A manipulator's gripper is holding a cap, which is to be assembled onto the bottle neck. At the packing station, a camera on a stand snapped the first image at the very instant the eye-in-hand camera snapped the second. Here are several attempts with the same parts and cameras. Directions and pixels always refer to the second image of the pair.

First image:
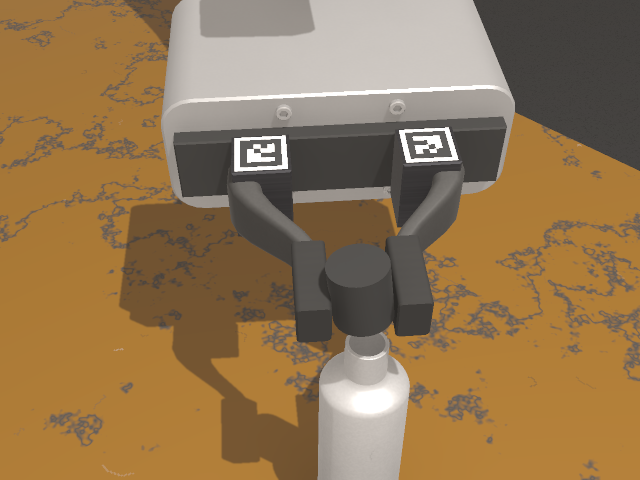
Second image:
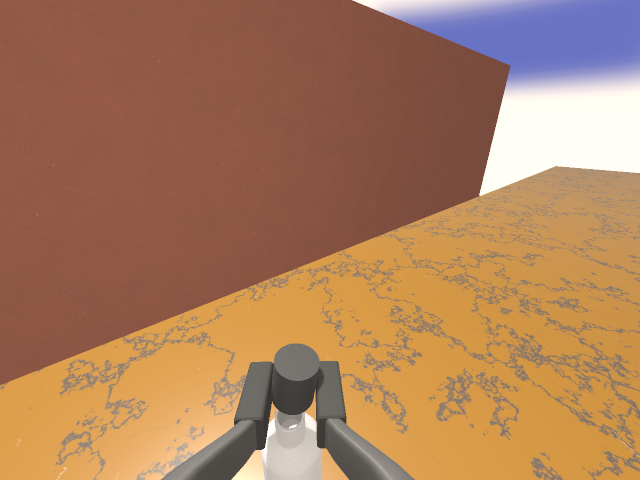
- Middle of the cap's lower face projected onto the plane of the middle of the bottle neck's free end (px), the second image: (293, 413)
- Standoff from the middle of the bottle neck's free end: 11.4 mm

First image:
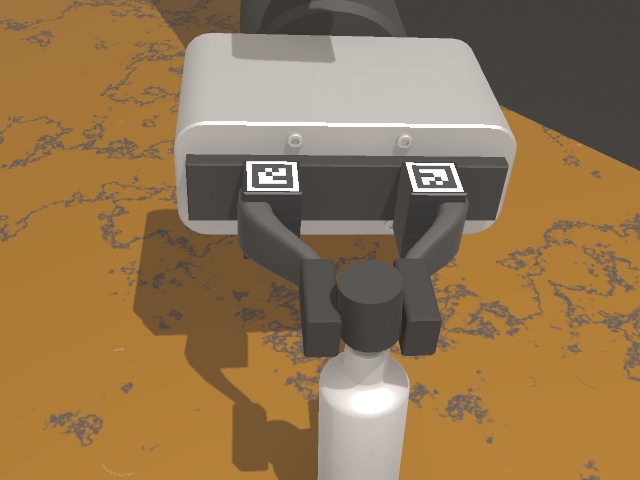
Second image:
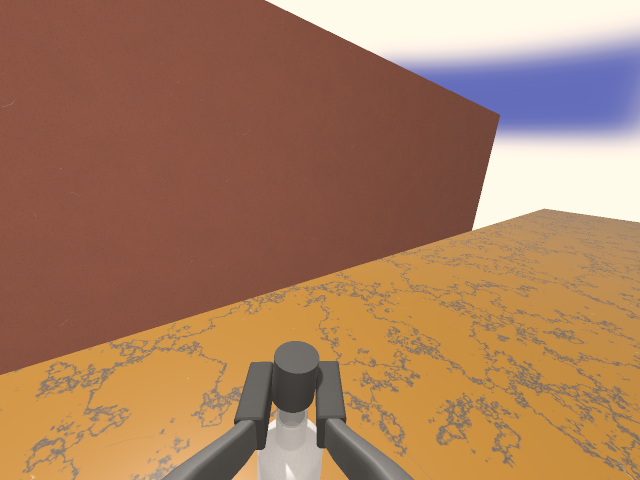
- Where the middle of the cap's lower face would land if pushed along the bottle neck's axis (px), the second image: (292, 408)
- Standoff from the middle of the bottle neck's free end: 7.2 mm

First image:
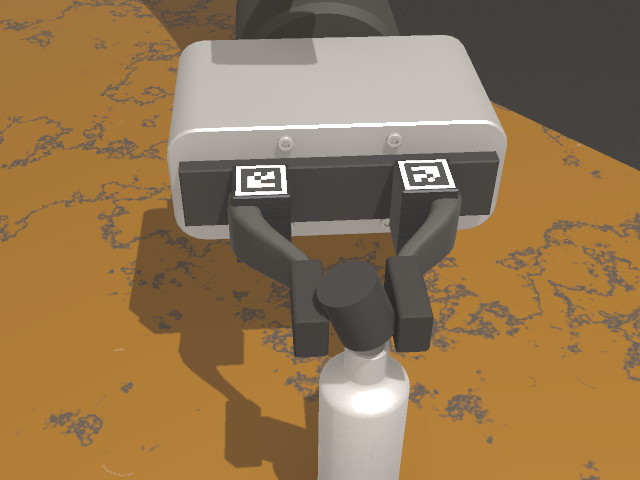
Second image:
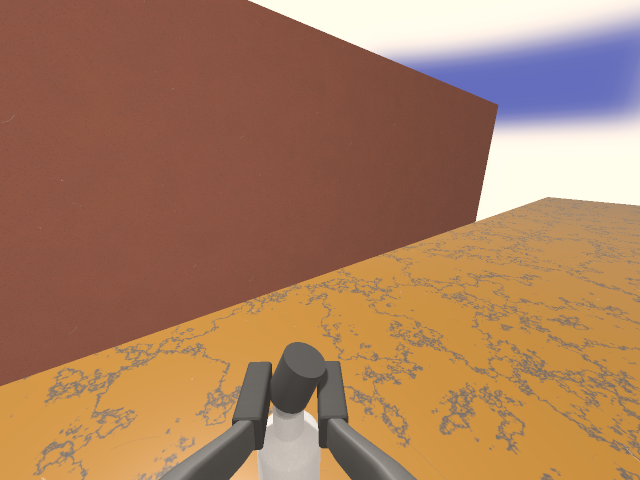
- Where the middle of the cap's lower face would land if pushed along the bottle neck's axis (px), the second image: (288, 405)
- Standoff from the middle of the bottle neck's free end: 5.8 mm

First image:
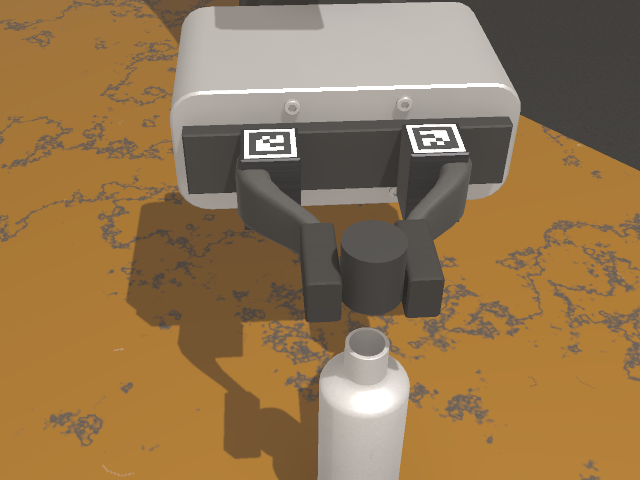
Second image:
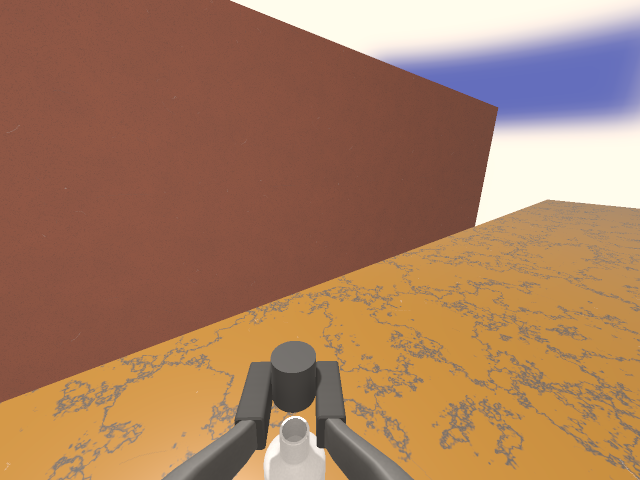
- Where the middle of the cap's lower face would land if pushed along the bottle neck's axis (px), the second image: (294, 429)
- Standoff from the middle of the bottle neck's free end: 18.4 mm

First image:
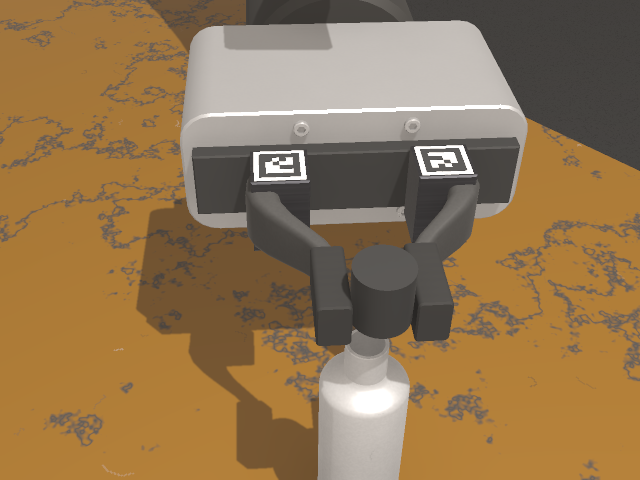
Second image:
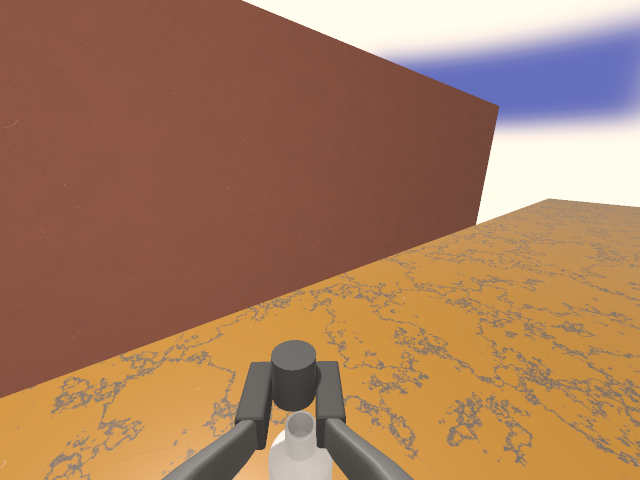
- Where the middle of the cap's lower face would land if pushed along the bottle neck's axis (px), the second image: (294, 418)
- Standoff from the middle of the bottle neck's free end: 12.6 mm
